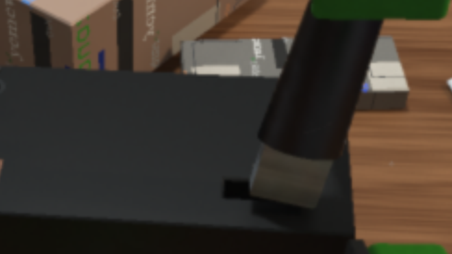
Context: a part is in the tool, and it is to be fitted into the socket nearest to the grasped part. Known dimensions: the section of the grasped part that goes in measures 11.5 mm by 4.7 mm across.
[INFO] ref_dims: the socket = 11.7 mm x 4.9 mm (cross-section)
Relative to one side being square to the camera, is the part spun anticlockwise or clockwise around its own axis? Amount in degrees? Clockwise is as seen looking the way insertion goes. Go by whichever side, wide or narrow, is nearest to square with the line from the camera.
Anticlockwise, 10 degrees
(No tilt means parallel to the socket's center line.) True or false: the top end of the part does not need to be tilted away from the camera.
True
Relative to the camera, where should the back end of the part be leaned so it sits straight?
Toward the camera
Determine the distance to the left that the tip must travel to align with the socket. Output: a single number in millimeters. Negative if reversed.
+4.3
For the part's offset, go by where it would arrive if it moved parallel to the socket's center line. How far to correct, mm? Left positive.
4.3 mm
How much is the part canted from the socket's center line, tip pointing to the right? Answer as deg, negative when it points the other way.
-9
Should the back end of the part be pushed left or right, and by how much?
Left, 9°
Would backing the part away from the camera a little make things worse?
No
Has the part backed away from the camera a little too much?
No
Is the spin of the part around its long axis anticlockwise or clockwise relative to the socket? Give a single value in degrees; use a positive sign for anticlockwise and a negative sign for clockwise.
-2
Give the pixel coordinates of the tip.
[281, 194]
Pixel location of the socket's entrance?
[257, 189]
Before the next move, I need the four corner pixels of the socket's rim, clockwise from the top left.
[224, 178], [290, 181], [290, 200], [223, 197]
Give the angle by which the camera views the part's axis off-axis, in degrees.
58 degrees
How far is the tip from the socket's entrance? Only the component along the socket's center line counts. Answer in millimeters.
2.1 mm
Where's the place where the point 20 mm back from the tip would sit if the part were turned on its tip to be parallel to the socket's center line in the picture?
[294, 103]
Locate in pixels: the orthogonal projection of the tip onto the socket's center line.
[258, 180]
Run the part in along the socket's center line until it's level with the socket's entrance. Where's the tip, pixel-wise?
[280, 203]
